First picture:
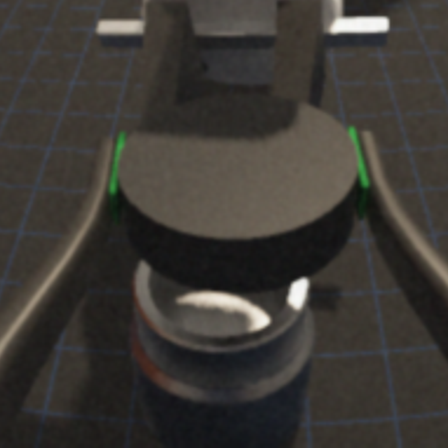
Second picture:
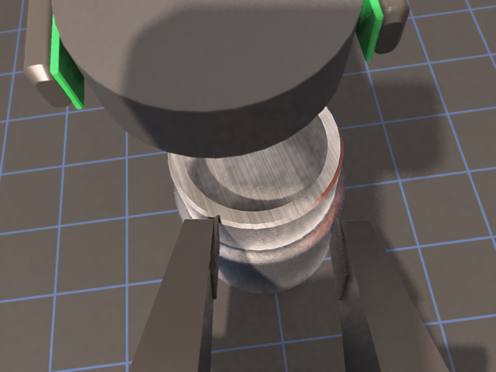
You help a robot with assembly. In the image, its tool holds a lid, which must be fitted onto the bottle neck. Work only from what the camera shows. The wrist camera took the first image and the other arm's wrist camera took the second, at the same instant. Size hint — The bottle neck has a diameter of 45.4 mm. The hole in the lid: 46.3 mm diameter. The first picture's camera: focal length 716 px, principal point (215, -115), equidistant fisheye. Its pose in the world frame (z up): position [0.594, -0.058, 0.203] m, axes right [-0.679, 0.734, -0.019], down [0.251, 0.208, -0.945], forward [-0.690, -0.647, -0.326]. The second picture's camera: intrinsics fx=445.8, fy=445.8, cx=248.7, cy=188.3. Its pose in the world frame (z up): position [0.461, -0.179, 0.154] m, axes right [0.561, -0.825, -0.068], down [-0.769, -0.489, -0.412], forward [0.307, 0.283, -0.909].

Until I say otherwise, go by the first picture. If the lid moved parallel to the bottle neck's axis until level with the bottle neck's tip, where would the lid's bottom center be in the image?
(239, 296)

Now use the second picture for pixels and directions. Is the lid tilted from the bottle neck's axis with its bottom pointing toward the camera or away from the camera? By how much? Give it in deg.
4° away

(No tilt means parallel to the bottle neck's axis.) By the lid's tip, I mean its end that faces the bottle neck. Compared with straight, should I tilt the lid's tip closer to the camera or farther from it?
Closer to the camera.

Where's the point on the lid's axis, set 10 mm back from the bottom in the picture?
(211, 4)

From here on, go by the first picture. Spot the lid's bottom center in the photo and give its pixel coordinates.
(239, 212)

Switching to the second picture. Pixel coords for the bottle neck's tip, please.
(254, 143)

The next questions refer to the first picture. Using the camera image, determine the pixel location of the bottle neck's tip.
(220, 279)

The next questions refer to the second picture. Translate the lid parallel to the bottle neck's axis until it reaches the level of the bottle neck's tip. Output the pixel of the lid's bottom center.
(233, 127)

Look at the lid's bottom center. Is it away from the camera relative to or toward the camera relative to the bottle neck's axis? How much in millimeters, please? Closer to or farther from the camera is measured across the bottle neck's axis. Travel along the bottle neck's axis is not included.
5.9 mm away

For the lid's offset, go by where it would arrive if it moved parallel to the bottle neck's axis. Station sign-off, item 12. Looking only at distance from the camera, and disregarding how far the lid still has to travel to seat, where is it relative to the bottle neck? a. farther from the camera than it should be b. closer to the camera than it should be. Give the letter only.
a

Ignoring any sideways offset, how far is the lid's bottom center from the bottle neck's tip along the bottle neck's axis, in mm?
31.5 mm

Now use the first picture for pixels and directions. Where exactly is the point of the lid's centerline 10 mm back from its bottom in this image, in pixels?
(238, 178)

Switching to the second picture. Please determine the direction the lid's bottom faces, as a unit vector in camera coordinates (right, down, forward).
[0.03, 0.36, 0.93]

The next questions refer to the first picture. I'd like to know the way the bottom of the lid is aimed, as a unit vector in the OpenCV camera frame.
[0.04, 0.96, 0.27]

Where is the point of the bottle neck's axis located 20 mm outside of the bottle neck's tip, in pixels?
(219, 228)

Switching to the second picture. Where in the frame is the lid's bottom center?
(217, 41)
